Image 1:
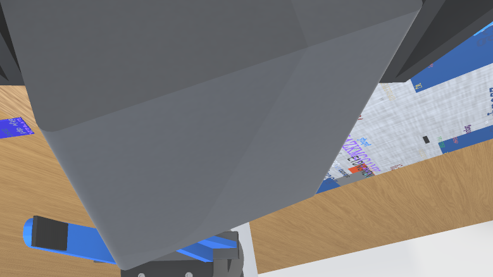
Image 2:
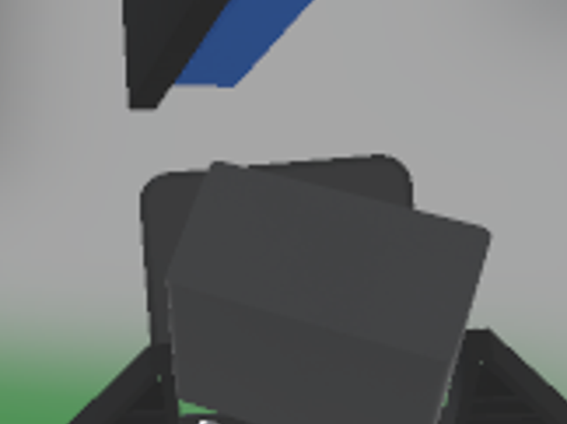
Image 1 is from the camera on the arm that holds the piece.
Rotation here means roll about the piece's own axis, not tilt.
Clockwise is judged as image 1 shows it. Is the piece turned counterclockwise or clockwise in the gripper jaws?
Counterclockwise
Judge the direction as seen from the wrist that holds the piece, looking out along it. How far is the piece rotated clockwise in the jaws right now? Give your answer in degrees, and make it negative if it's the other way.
-22
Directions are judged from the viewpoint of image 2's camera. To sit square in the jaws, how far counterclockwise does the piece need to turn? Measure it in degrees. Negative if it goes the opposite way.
22
